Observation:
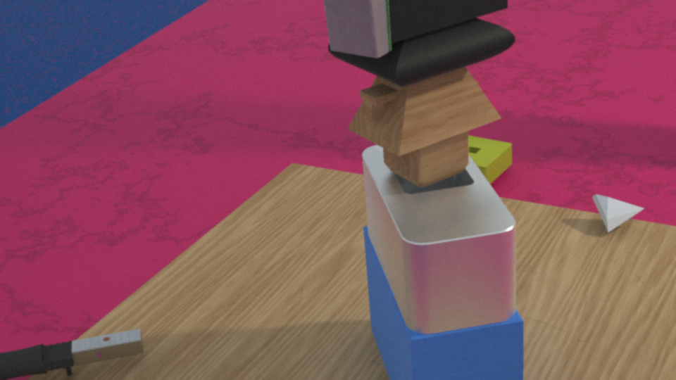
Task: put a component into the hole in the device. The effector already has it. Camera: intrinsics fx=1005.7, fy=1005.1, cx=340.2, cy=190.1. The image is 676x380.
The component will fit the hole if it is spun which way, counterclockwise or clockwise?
clockwise

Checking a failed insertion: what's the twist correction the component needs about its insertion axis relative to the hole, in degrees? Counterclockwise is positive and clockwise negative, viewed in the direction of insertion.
-24°

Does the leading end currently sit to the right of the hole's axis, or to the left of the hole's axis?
Left

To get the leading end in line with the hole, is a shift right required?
Yes

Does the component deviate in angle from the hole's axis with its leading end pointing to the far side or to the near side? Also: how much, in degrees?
0°

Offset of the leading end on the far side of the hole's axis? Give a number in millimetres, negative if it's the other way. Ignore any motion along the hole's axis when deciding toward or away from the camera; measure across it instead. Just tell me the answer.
+1.9

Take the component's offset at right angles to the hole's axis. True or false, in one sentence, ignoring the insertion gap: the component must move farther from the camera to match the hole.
False, it must not move farther from the camera.
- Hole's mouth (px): [431, 174]
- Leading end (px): [426, 170]
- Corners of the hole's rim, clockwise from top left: [389, 164], [456, 154], [476, 184], [405, 194]
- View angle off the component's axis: 64°
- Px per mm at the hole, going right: 2.5
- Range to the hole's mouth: 40.3 cm

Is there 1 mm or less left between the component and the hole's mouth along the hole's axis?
Yes
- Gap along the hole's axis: 0.7 mm
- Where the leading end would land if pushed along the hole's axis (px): [426, 172]
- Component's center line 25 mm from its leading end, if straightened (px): [423, 113]
